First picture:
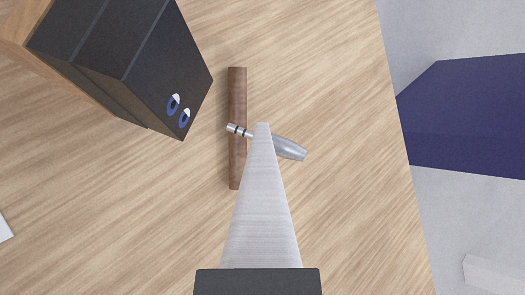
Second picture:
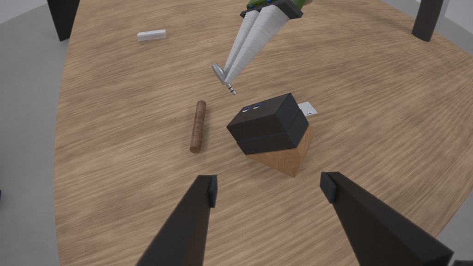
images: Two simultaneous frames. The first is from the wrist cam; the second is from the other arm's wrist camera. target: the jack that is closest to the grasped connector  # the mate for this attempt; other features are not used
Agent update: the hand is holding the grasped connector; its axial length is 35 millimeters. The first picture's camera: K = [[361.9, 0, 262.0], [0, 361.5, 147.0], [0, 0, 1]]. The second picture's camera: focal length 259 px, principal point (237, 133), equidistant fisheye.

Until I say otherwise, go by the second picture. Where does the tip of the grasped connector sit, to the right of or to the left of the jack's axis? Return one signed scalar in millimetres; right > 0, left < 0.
-1.4

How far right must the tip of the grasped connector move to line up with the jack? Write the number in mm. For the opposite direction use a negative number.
1.4

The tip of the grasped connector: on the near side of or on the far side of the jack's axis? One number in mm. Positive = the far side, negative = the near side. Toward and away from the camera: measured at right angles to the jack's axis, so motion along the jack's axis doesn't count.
-3.1

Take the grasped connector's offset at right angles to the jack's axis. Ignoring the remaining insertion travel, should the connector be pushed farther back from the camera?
Yes.

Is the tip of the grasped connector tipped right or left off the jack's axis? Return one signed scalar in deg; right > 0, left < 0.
1

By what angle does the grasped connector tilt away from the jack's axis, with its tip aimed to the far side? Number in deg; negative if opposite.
-1
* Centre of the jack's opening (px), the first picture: (184, 118)
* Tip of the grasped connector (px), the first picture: (226, 126)
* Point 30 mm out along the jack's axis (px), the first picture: (247, 142)
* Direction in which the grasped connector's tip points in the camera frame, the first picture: [-0.92, -0.35, 0.18]
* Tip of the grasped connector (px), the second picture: (235, 94)
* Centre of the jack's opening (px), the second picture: (246, 109)
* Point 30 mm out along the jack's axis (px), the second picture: (229, 83)
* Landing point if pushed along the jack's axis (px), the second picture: (245, 110)
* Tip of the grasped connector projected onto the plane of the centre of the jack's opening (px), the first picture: (186, 110)
